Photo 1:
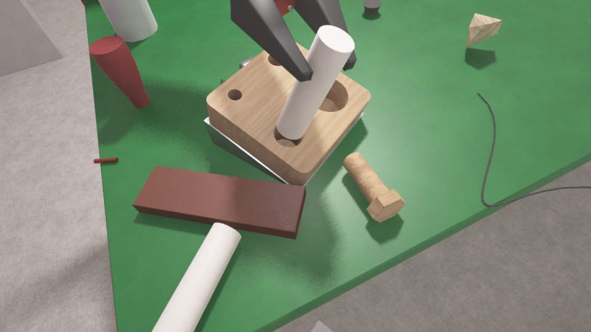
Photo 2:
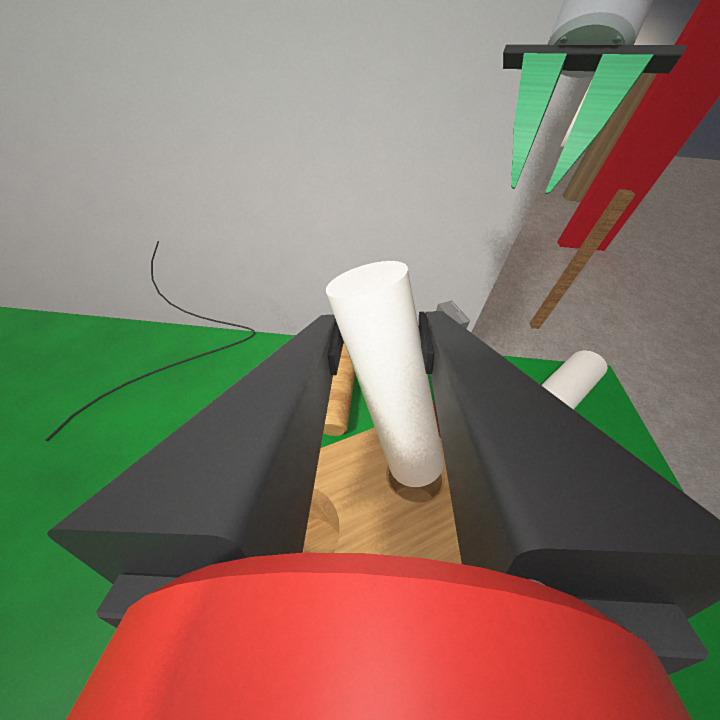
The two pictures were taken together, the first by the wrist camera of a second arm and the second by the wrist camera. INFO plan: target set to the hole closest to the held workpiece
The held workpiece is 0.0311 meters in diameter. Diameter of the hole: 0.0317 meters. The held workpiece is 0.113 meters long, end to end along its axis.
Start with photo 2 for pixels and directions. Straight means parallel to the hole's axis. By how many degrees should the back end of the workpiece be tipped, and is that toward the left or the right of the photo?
11°, toward the right.
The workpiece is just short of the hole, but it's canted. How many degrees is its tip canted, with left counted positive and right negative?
-11°
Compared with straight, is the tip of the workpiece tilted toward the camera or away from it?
The tip is tilted 3° away from the camera.
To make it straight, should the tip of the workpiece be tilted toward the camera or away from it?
The tip should be tilted 3° toward the camera.
